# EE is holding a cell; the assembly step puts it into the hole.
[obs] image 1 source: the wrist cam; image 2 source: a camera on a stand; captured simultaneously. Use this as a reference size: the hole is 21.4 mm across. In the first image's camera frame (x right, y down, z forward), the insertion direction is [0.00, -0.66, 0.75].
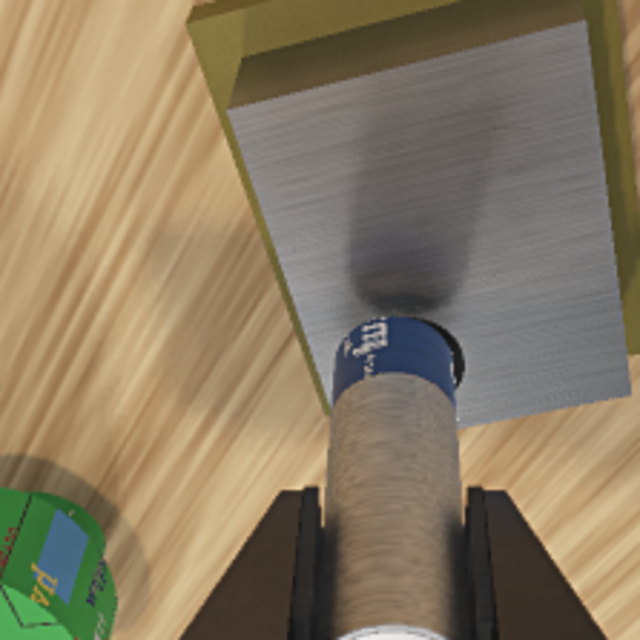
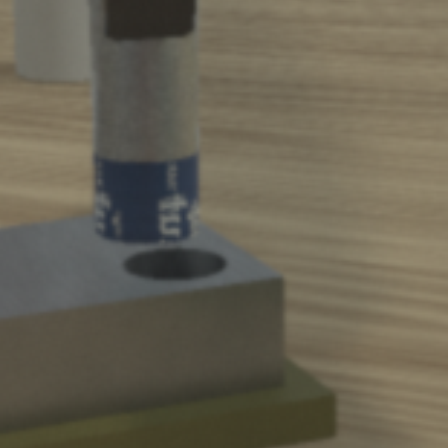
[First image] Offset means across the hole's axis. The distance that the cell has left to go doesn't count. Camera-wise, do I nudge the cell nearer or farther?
farther
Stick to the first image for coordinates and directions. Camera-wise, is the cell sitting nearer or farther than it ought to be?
nearer
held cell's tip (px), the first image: (393, 366)
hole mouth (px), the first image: (407, 366)
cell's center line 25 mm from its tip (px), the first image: (393, 457)
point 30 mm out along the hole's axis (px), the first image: (408, 470)
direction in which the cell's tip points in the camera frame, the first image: [0.00, -0.67, 0.74]
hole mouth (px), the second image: (174, 263)
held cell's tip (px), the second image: (147, 230)
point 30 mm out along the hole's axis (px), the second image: (171, 120)
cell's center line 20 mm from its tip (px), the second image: (145, 133)
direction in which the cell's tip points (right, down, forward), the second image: [0.04, 0.97, 0.24]
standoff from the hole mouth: 0.008 m
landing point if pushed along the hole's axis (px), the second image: (148, 269)
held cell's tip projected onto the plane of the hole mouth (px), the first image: (393, 340)
